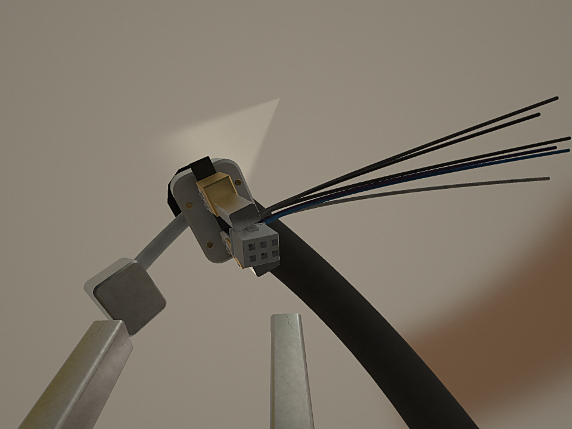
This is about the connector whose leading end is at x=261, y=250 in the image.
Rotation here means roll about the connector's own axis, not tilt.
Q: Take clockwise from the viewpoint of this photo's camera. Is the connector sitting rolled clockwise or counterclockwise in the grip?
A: Clockwise
